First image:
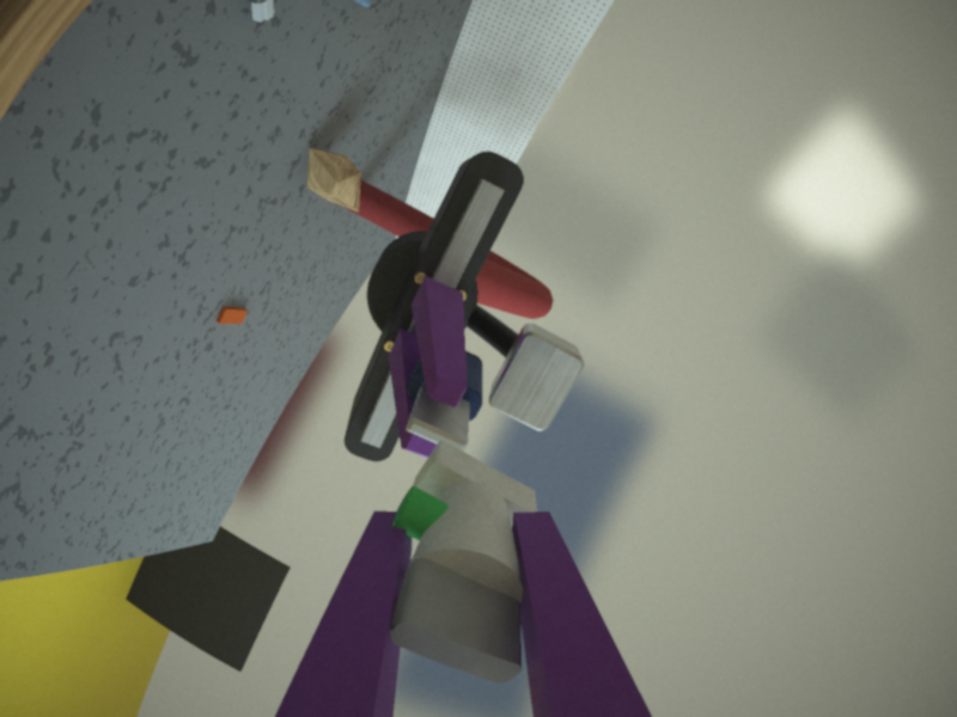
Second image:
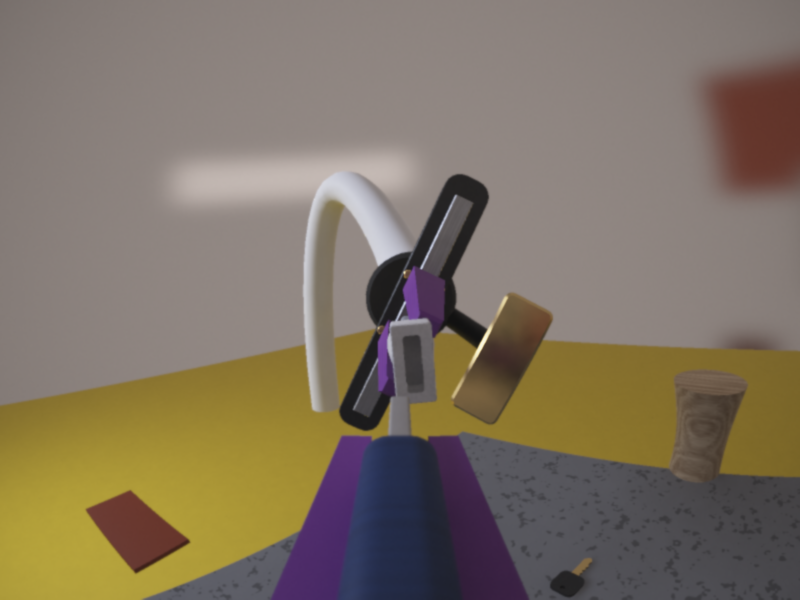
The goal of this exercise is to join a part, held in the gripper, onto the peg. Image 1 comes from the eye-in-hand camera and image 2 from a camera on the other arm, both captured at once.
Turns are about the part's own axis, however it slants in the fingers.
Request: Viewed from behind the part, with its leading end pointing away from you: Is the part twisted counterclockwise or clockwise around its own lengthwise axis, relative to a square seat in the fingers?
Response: clockwise
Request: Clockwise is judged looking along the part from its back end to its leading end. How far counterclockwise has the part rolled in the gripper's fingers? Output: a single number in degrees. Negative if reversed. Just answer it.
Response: -30
